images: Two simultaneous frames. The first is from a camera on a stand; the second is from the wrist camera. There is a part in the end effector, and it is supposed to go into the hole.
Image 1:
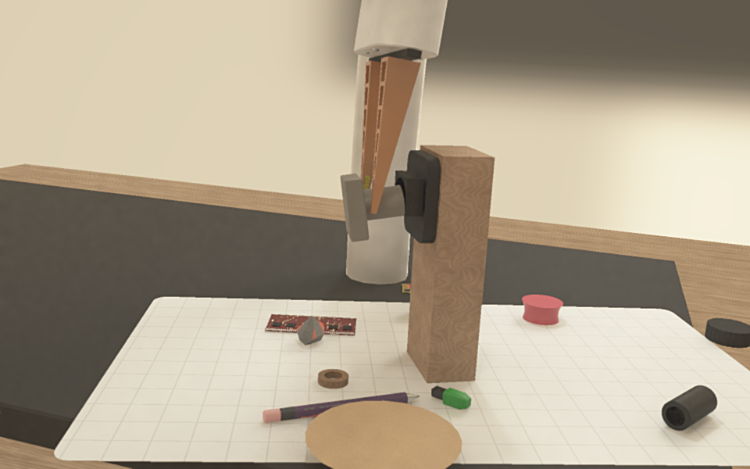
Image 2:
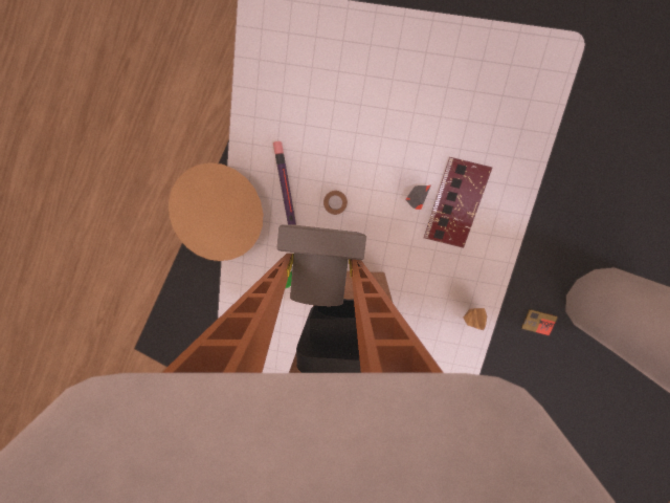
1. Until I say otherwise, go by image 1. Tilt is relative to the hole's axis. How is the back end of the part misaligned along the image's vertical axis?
Tilted down

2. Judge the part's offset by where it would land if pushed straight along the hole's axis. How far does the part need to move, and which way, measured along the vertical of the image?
6 mm toward the top

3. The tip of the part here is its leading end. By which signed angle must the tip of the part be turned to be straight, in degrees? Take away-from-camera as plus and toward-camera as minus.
+7°

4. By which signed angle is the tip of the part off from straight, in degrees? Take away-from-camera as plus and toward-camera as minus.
-7°

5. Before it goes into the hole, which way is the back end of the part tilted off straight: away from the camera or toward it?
The back end is tilted 7° away from the camera.

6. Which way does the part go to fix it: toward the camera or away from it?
Away from the camera, 18 mm.

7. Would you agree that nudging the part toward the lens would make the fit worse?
Yes
